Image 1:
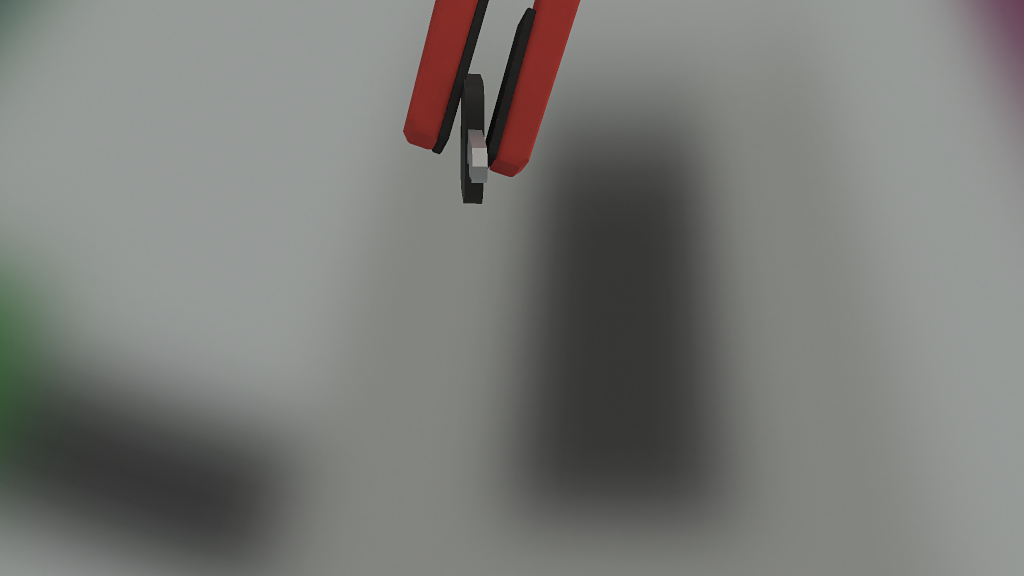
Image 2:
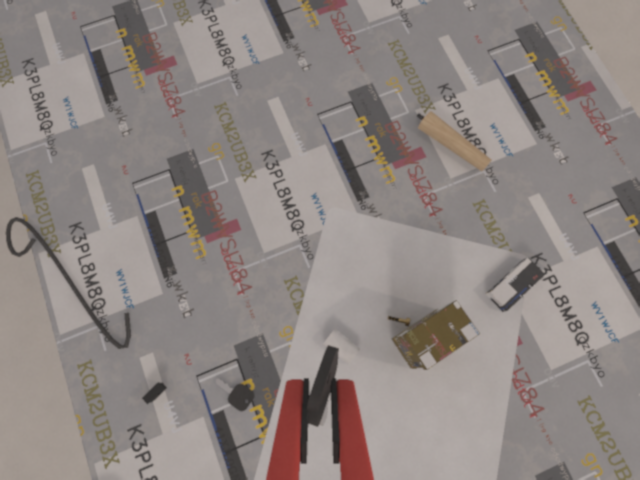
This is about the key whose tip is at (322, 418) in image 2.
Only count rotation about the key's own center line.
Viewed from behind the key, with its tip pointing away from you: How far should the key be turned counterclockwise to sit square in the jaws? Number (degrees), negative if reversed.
18.5
